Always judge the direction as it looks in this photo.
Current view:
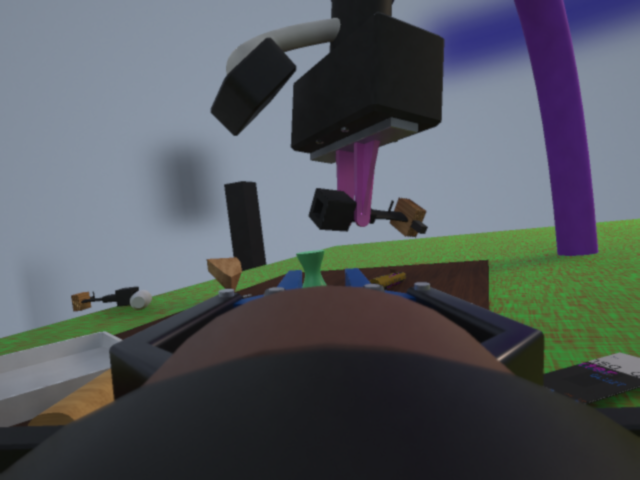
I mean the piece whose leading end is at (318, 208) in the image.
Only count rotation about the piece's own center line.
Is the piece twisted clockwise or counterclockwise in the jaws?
Clockwise
